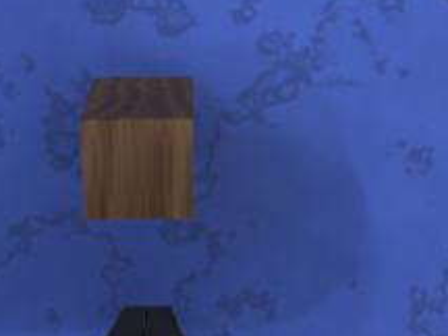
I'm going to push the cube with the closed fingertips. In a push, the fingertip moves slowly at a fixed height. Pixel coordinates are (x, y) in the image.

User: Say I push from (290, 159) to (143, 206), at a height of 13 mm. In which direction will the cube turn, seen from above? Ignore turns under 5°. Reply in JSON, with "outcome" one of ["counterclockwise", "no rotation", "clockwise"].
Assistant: {"outcome": "clockwise"}
